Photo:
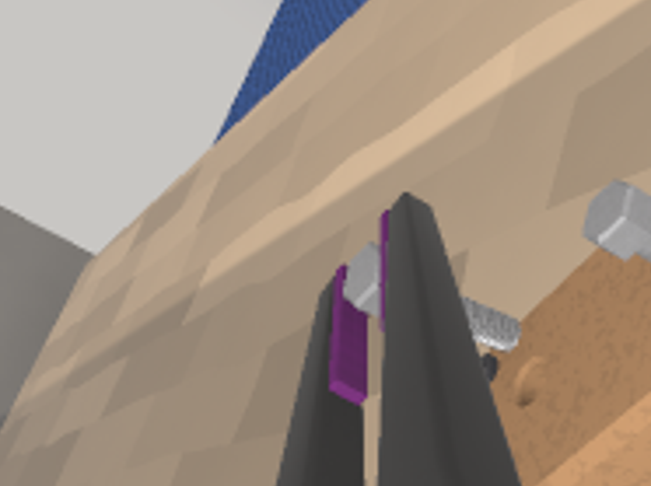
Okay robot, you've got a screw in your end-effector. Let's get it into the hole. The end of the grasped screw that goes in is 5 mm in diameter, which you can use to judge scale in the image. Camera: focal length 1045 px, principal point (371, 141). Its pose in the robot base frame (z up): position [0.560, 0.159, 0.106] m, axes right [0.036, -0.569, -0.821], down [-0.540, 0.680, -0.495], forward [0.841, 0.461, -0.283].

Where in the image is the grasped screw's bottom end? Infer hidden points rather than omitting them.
(509, 335)

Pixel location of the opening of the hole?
(529, 381)

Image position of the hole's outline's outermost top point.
(540, 361)

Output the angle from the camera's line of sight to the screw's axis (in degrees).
53°

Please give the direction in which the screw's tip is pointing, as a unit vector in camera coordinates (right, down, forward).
[0.80, 0.40, 0.44]

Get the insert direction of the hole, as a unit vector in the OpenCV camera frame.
[0.82, 0.50, 0.28]

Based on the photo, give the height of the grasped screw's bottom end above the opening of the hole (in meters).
0.0022 m

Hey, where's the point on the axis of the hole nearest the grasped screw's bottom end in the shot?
(516, 373)

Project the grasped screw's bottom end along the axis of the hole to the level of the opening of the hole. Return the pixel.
(521, 342)

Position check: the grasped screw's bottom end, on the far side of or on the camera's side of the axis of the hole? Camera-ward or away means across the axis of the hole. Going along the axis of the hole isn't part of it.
far side

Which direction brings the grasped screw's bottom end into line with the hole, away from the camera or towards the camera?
towards

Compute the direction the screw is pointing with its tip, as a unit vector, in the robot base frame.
[0.19, 0.02, -0.98]

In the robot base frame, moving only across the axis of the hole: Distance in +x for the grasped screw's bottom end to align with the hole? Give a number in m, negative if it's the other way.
-0.0076

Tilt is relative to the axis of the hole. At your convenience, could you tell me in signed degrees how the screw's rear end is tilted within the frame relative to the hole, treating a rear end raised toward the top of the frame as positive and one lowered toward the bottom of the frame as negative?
-6°

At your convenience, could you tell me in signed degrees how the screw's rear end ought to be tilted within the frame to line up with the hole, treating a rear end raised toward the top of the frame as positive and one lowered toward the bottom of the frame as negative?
+6°

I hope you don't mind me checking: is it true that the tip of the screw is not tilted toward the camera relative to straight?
Yes

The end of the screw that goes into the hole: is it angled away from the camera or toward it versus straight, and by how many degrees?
Away from the camera, 9°

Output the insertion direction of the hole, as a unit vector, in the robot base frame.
[0.00, 0.00, -1.00]

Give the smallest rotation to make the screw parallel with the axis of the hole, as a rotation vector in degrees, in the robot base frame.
[-1, 11, 0]

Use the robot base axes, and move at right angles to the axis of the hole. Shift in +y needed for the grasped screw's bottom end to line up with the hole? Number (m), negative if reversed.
-0.0006
